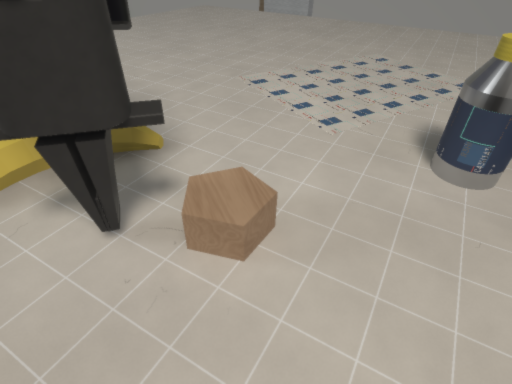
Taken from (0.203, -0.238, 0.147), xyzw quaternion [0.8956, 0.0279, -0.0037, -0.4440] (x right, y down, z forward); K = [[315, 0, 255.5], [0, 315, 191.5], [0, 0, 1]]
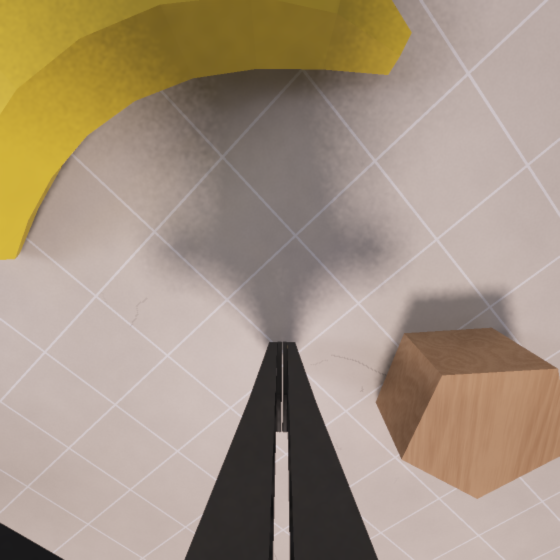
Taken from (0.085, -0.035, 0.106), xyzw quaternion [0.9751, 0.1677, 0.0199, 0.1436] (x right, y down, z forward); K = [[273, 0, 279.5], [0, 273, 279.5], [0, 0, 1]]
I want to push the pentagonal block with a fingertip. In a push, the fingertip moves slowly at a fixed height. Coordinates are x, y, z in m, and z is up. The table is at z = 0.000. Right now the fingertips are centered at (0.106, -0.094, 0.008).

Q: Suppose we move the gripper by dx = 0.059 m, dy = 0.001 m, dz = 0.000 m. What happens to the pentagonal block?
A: It slides, and turns counterclockwise by about 15° (seen from above).

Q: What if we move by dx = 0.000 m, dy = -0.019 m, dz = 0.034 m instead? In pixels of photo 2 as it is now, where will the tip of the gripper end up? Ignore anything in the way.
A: (261, 471)

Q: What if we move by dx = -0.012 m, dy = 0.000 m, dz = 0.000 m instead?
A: (254, 349)
